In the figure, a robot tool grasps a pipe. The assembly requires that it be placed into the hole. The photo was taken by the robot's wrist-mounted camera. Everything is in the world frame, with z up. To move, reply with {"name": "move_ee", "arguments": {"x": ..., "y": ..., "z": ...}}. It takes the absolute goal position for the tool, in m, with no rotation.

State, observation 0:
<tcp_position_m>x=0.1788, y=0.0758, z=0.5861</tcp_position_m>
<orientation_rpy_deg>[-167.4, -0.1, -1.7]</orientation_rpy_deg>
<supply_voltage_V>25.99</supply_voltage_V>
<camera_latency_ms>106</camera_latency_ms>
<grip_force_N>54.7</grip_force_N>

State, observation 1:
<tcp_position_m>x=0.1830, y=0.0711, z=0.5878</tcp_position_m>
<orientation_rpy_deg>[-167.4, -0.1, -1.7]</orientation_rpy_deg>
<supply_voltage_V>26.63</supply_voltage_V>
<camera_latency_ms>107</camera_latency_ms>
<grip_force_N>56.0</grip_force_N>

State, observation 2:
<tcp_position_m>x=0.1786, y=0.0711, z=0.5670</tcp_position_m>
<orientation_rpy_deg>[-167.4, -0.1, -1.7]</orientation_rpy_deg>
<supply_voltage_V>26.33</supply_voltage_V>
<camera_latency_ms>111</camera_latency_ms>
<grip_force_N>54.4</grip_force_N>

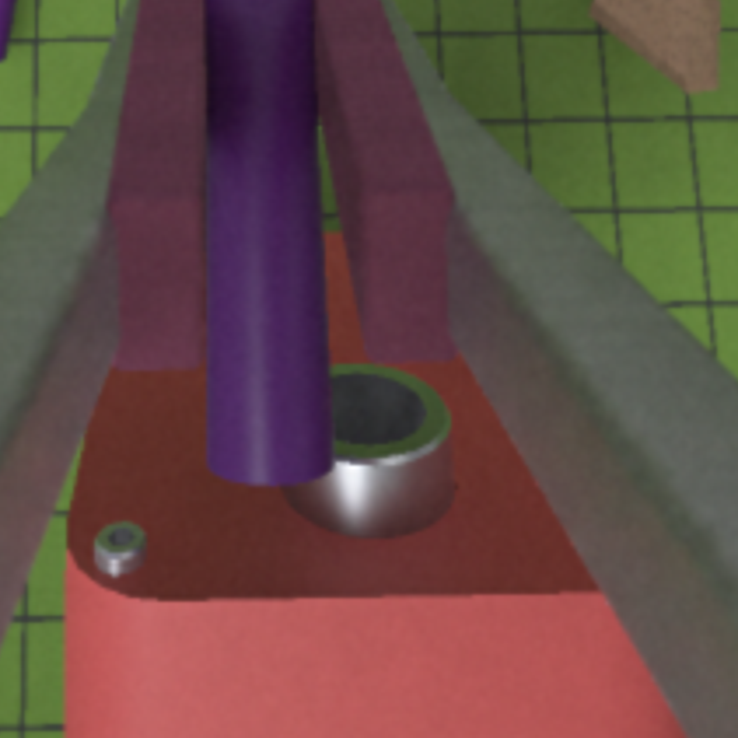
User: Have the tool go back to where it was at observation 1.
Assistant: {"name": "move_ee", "arguments": {"x": 0.1830, "y": 0.0711, "z": 0.5878}}

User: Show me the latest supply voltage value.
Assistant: 26.33 V
